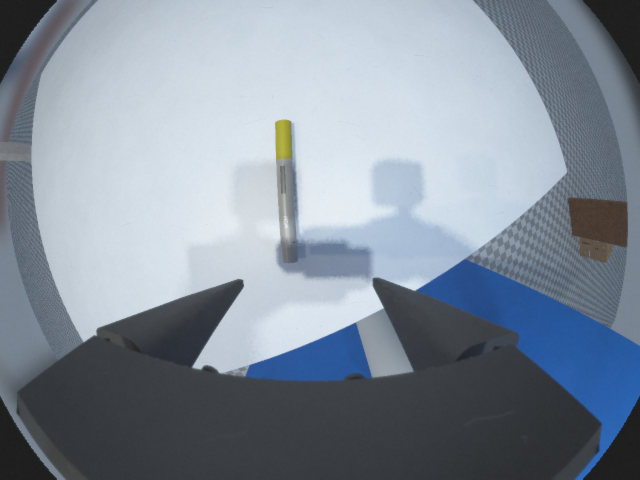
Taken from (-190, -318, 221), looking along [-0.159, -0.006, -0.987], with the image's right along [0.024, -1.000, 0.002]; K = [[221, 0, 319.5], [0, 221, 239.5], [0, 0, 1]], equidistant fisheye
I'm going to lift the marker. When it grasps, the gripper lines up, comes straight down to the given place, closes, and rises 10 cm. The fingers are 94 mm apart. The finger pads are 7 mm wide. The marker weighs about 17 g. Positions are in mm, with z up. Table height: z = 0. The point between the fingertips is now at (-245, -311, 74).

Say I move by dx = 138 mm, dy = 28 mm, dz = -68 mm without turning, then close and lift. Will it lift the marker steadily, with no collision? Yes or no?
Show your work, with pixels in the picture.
Open fingertips: (241, 127) and (333, 121)
Their height above the table: 6 mm
Way in: clear.
The fingers overlap it by 10 mm from their tips.
Width at the pads: 15 mm
Once gripped, the pads press on it head-on.
Weight: about 17 g
Center of mass: (285, 190), 69 mm horizontally from the middle of where it's gripped
The pads can hold that.
Answer: Yes

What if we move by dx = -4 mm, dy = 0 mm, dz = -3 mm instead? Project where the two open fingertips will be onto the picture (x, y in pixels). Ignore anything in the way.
(245, 287) and (370, 285)

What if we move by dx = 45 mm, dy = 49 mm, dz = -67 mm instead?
(219, 216) and (308, 212)

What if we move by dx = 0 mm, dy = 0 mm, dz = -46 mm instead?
(259, 266) and (361, 264)

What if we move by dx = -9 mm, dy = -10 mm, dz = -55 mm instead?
(271, 272) and (368, 271)
